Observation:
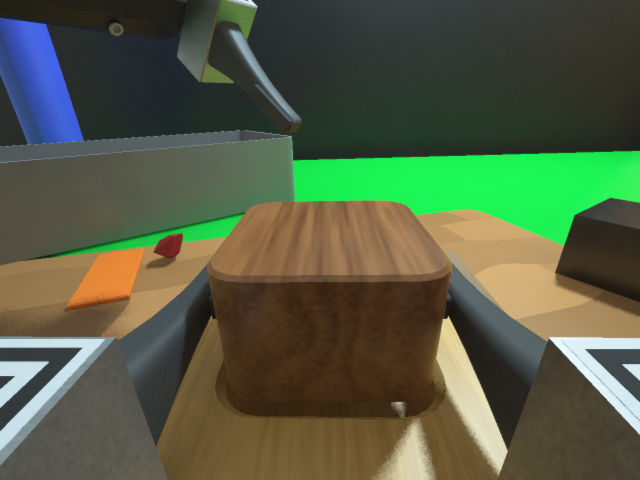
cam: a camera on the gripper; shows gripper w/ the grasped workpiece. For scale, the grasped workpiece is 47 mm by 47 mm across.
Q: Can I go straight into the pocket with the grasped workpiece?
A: Yes. It's lined up and straight, so guide it straight in.
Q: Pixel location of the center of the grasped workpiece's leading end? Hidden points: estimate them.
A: (329, 331)
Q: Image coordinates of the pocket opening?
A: (329, 332)
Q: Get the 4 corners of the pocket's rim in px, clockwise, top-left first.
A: (258, 285), (399, 285), (448, 411), (212, 409)
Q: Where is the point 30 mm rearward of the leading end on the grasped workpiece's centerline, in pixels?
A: (328, 231)
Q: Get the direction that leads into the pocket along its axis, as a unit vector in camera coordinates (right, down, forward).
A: [0.02, 0.91, 0.42]
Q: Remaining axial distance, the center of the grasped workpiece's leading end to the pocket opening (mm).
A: 0.3 mm
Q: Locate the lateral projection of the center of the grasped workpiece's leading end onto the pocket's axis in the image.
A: (329, 331)
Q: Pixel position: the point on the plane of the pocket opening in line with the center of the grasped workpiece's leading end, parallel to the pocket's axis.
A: (329, 332)
